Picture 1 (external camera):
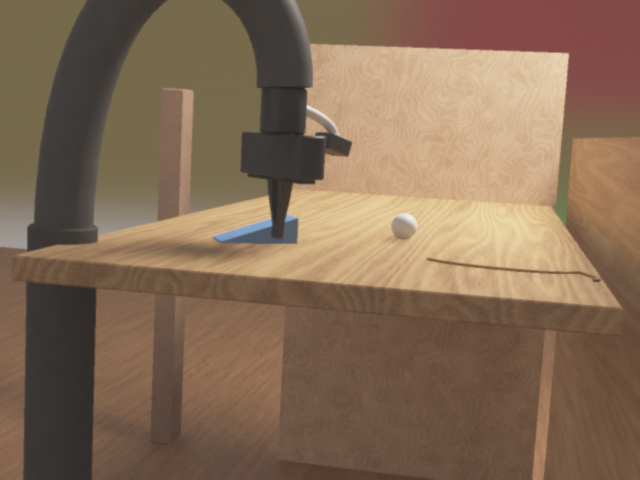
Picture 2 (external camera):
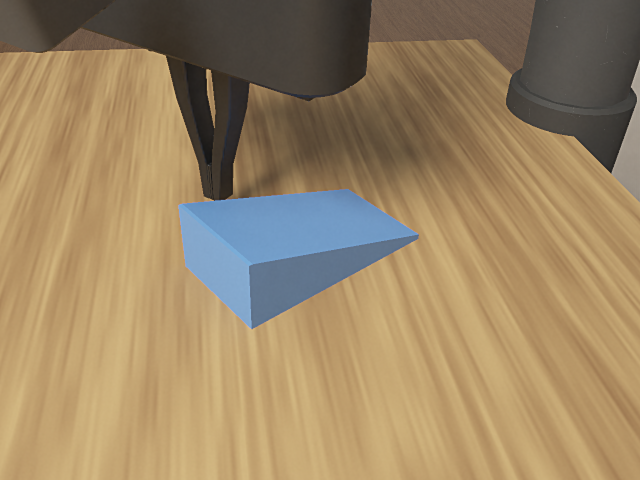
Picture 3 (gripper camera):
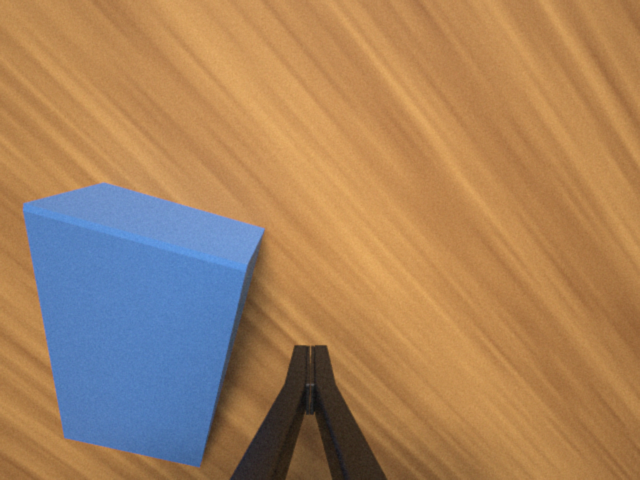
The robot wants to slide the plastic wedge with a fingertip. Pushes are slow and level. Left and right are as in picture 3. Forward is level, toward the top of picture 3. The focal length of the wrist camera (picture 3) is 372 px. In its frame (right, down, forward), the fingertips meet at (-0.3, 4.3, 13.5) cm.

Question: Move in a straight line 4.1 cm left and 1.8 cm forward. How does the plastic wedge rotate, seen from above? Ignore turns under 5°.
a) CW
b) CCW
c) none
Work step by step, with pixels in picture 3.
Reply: The push goes from (310, 358) to (190, 316).
In picture 3, it goes mostly left.
The center of mass is at (152, 320).
The push's line passes above the center of mass.
Pushing left, above the center of mass, turns it counterclockwise.
Answer: b

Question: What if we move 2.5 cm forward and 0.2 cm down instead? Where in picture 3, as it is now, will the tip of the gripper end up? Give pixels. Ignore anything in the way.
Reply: (310, 293)
